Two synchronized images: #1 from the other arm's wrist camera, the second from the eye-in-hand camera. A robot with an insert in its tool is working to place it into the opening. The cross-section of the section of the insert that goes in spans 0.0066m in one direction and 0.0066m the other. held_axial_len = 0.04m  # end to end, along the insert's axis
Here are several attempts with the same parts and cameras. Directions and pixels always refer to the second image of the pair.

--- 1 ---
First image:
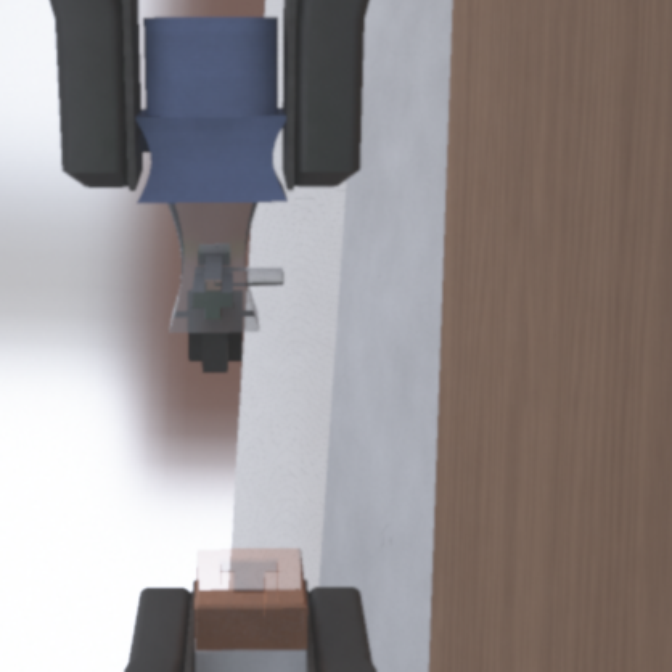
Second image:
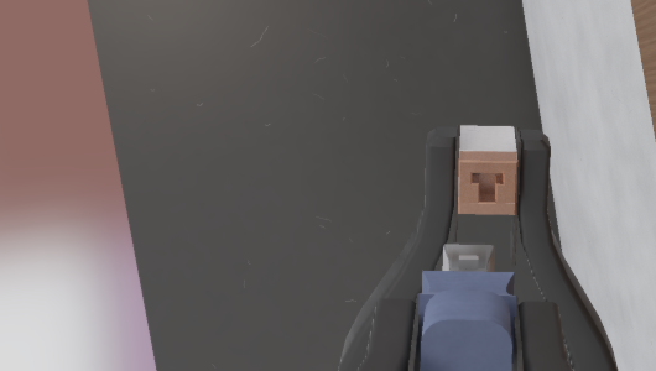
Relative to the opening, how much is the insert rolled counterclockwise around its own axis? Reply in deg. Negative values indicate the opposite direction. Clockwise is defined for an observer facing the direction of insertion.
0.0
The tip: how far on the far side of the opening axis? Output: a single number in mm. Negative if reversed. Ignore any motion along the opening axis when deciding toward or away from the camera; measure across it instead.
2.0
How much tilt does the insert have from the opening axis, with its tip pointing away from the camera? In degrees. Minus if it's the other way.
4.6
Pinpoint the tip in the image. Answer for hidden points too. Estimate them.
x=469, y=257
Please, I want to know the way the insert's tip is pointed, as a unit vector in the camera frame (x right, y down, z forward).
[0.01, -0.20, 0.98]

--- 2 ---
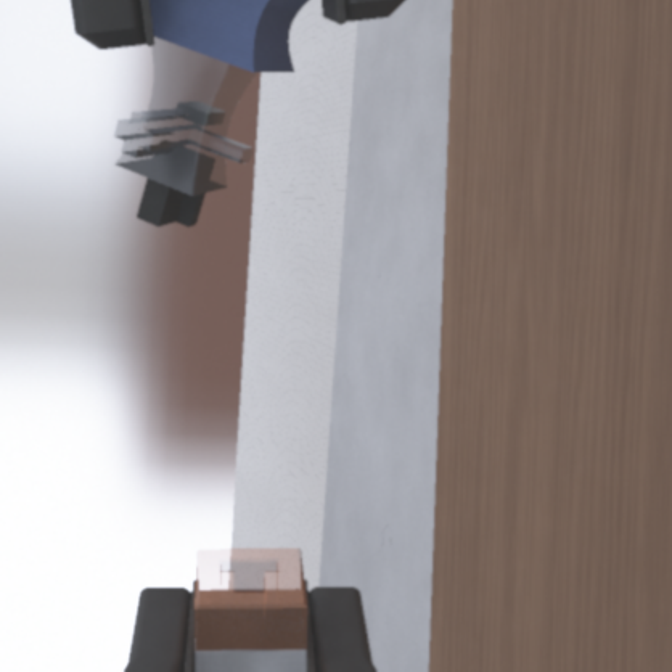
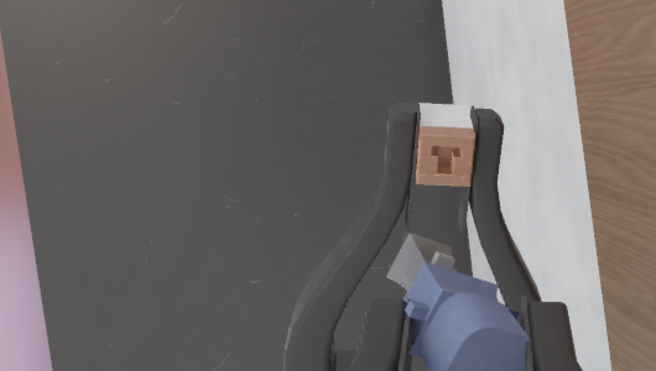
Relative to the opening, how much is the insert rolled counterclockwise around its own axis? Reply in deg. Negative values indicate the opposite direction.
-23.9
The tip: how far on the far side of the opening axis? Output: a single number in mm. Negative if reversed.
-2.3
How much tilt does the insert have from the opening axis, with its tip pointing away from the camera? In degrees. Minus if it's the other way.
-3.8
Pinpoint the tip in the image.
x=410, y=248
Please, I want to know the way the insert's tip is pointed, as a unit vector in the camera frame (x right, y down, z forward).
[-0.38, -0.31, 0.87]

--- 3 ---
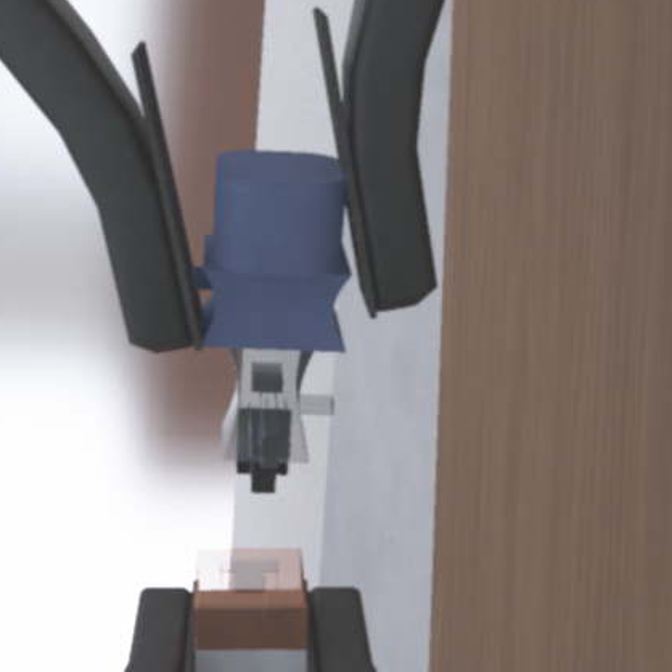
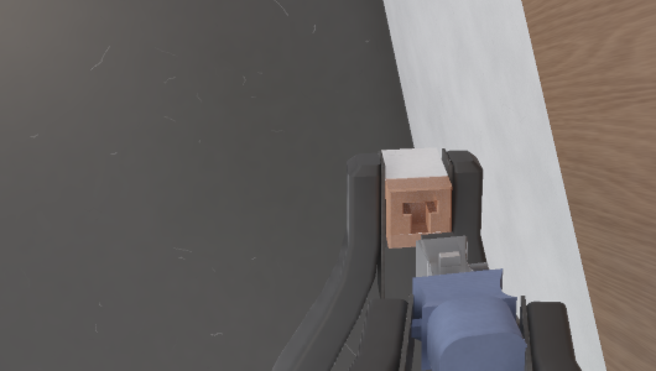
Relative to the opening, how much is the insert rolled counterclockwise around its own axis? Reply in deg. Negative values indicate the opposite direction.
0.1
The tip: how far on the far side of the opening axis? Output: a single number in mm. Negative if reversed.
0.5
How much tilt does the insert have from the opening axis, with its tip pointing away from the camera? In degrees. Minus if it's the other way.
-3.3
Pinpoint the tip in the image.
x=436, y=246
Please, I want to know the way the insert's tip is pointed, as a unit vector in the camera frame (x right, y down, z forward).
[-0.23, -0.32, 0.92]

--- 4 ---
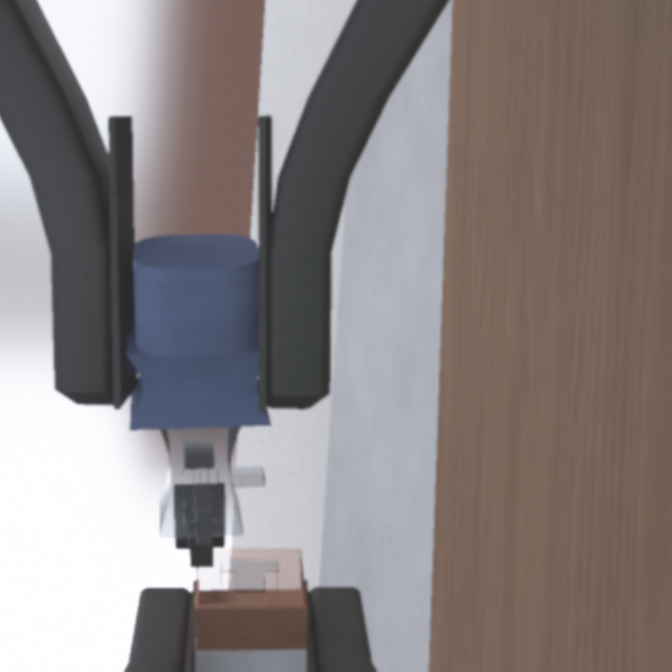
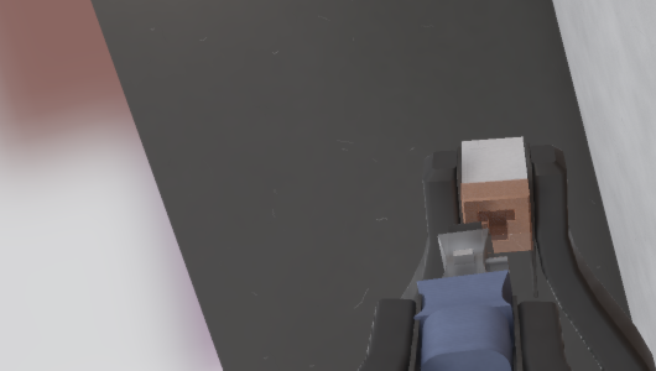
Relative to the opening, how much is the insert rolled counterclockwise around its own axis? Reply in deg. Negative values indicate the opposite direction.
3.7
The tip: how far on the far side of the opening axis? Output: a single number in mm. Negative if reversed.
0.1
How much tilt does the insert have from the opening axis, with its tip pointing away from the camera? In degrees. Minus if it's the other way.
0.0
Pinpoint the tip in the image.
x=467, y=235
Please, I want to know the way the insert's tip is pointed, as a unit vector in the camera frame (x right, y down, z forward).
[-0.01, -0.42, 0.91]

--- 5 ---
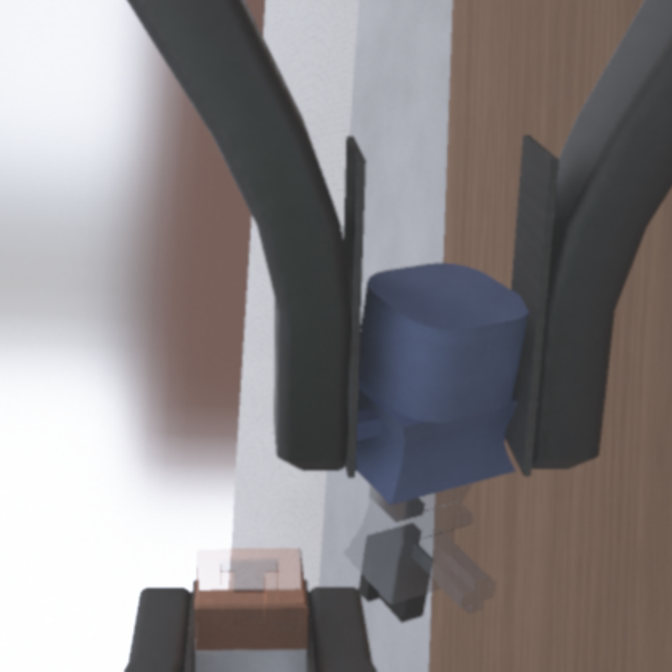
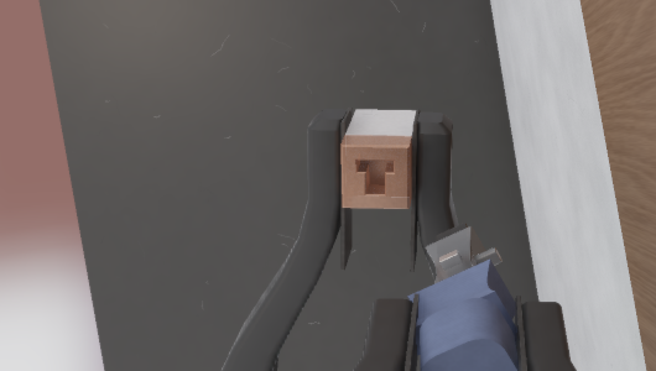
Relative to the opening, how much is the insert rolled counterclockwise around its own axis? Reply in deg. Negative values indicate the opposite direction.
27.2
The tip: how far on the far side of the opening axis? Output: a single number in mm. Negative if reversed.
9.4
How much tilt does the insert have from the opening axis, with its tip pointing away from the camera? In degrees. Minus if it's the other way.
-6.8
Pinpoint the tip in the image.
x=457, y=240
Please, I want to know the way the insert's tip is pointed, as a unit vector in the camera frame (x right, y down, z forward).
[-0.07, -0.38, 0.92]
